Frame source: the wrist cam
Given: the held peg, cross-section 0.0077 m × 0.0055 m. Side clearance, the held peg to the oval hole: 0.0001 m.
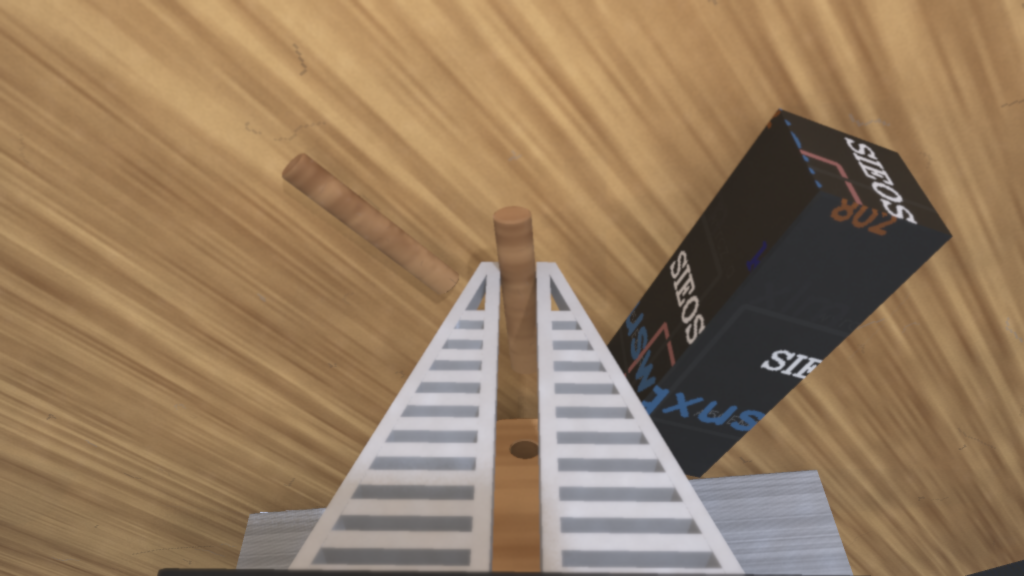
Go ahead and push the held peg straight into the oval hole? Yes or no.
No. Swing the held peg's back end 4 deg right, pivoting on its leading end. Then guide it straight in.
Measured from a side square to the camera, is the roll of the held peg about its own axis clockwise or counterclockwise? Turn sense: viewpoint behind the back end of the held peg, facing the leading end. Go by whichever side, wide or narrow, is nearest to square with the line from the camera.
Clockwise
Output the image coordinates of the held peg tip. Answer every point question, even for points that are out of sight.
[527, 366]
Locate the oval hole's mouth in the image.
[525, 448]
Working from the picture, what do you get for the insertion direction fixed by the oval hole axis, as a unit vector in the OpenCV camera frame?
[0.00, 0.71, 0.70]
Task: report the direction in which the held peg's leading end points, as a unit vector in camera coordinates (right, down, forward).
[0.08, 0.71, 0.70]
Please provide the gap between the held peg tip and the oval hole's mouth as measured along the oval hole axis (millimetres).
35.8
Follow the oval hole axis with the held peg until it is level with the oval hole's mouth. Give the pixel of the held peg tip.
[525, 448]
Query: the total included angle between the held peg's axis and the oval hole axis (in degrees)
4
